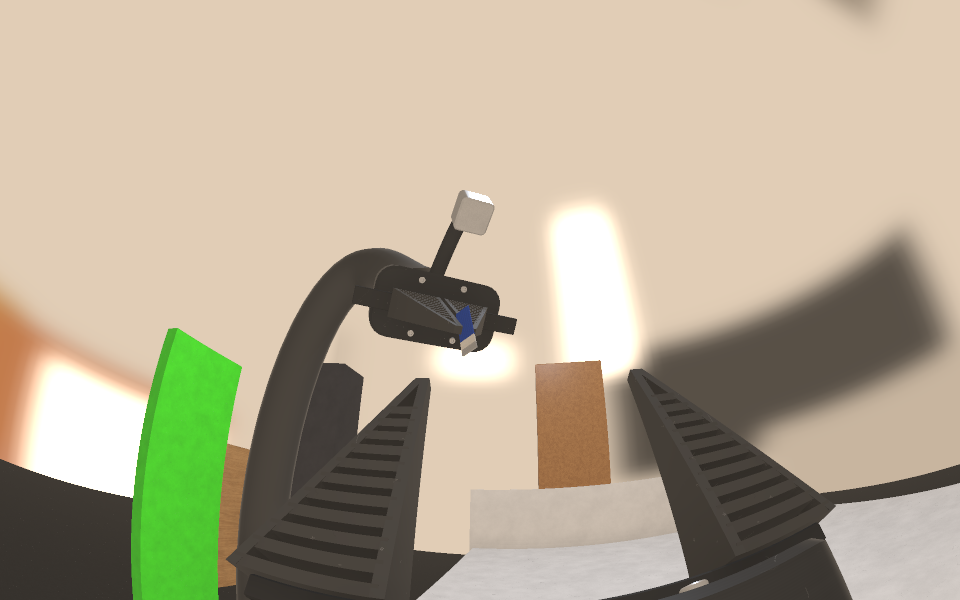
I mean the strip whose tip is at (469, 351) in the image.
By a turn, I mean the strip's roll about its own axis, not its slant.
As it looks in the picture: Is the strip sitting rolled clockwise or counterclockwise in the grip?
Clockwise
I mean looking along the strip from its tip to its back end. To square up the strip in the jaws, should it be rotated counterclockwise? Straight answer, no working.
Yes
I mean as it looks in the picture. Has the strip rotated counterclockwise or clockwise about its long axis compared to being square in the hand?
Clockwise
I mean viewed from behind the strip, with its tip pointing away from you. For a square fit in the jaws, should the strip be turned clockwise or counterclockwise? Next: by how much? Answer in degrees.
Clockwise, 30°
